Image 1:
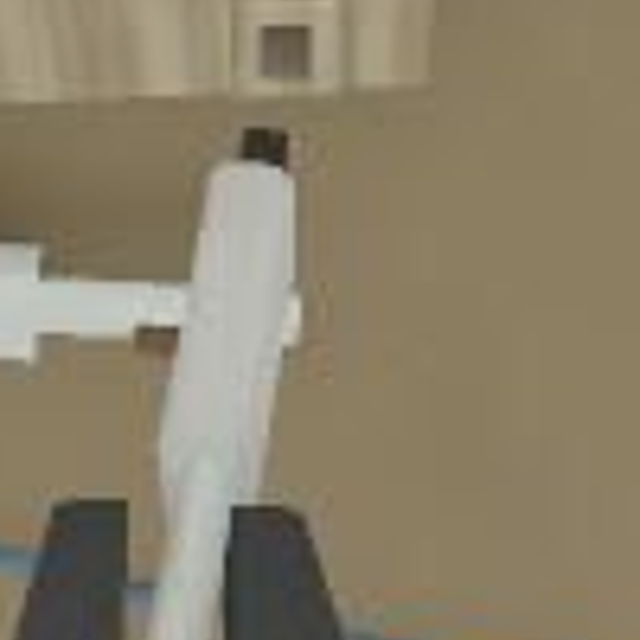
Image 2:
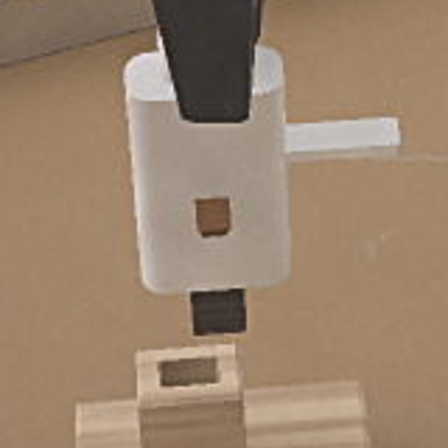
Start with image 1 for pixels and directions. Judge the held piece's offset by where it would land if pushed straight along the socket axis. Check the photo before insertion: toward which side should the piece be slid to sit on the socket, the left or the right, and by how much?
The right, 1.5 mm
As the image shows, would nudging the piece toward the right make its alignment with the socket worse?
No
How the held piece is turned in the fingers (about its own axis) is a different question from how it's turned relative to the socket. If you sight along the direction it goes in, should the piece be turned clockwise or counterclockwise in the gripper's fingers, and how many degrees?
Clockwise, 8 degrees
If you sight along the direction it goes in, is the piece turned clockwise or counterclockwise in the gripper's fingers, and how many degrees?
Counterclockwise, 8 degrees
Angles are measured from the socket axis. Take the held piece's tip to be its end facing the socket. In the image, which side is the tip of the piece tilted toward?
Right
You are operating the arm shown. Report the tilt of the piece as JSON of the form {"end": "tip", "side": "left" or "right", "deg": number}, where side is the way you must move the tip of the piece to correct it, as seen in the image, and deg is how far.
{"end": "tip", "side": "left", "deg": 9}
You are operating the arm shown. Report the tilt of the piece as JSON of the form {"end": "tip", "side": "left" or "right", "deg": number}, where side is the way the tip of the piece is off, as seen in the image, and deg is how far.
{"end": "tip", "side": "right", "deg": 9}
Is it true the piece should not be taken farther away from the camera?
Yes
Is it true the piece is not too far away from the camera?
No
